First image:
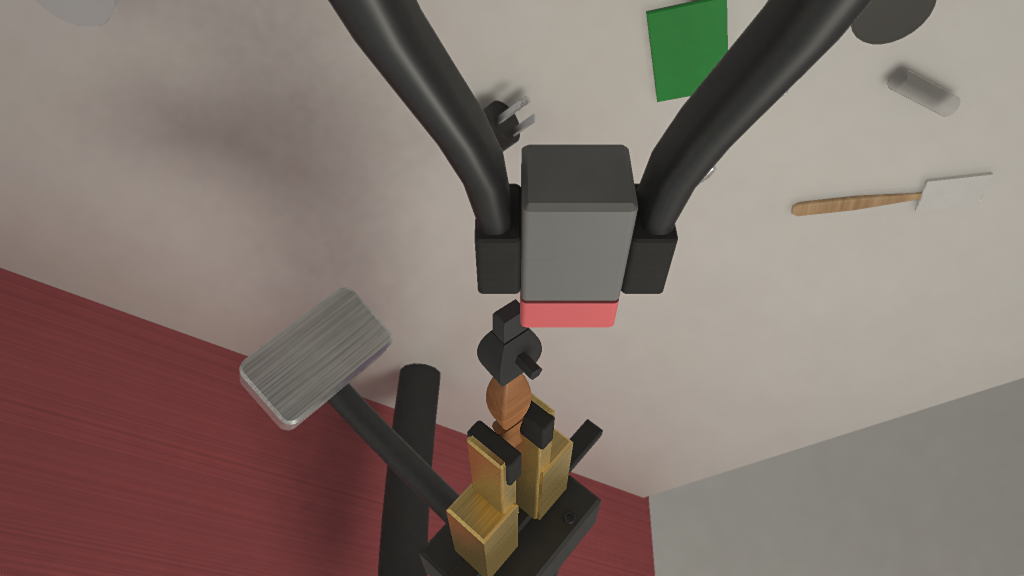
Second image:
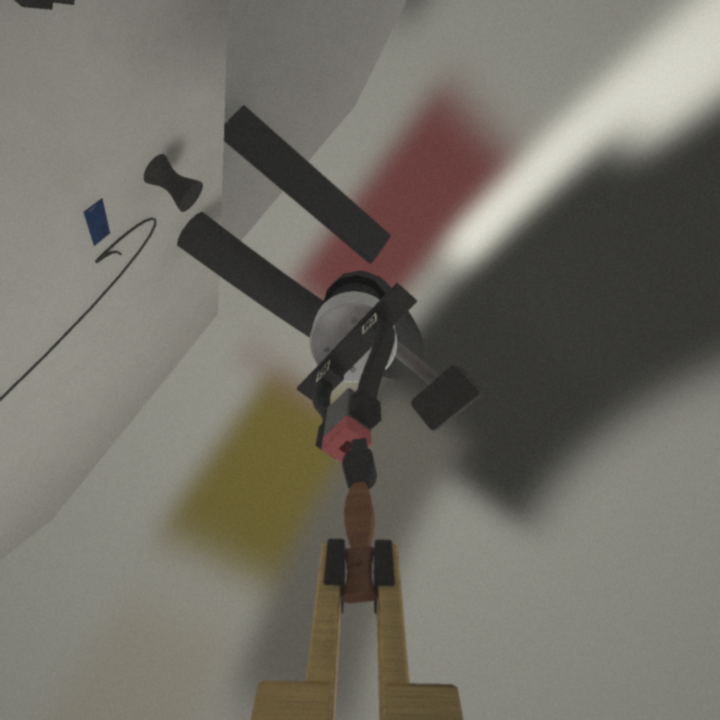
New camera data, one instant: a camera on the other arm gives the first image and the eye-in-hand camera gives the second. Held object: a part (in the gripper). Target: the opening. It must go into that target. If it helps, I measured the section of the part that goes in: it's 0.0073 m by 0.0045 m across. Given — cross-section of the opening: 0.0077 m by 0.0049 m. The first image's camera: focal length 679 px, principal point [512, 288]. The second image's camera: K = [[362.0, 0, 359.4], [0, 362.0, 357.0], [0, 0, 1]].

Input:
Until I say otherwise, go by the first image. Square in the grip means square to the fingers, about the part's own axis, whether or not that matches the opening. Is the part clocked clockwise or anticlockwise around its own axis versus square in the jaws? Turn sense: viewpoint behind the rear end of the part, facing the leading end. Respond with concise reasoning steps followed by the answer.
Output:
Across its leading end, its midline runs from [499, 317] to [521, 304]
Square in the fingers, that would run from [501, 319] to [519, 302]
So it's rolled about 11° anticlockwise
Final answer: Anticlockwise
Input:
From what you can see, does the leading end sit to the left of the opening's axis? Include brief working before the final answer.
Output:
Leading end at [510, 310], opening at [565, 295]
Gap along the axis ≈ 8.0 mm
Pushed straight in, it lands at [510, 290]
Its miss has a component of 55.3 px to the left
Scale that way ≈ 4.42 px/mm
Offset = 55.3 / 4.42 = 12.5 mm
Final answer: Yes
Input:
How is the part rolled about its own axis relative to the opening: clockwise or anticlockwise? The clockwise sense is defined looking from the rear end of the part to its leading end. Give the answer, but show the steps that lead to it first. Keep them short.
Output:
Across its leading end, its midline runs from [499, 317] to [521, 304]
Matched to the opening, that would run from [496, 310] to [524, 311]
So it's rolled about 38° clockwise
Final answer: Clockwise
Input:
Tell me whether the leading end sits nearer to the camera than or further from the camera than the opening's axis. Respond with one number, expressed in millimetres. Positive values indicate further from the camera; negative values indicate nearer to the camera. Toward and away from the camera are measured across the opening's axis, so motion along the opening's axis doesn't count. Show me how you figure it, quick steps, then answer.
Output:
The first image: leading end at [510, 310], opening at [565, 295]
The second image: leading end at [359, 441], opening at [346, 446]
Let g be the gap along the axis, d the offset away from the first image's camera, and s the offset to the right in the first image
s ≈ -12.5 mm
In the first image it looks 4.8 mm out along the axis: 0.61 g - 0.79 d - 0.05 s = 4.8
In the second image it looks 6.3 mm across the axis (right is positive): -0.83 d - 0.56 s = 6.3
Solving: g = 7.9 mm, d = 0.8 mm
Final answer: +0.8
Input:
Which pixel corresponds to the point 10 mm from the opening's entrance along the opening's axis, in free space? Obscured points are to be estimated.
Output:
[562, 321]
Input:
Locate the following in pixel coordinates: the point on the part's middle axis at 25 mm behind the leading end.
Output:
[509, 366]
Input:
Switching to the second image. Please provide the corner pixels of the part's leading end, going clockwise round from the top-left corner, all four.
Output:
[352, 439], [365, 437], [367, 444], [353, 445]
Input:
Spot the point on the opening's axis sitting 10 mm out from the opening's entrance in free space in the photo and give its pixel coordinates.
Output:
[345, 460]
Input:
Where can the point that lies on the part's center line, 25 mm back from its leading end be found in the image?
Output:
[359, 481]
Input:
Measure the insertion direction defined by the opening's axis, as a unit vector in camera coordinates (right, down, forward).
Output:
[0.01, -0.46, 0.89]
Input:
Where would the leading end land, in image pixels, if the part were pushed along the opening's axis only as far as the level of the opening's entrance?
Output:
[360, 430]
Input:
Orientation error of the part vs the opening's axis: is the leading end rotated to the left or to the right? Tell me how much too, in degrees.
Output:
0°
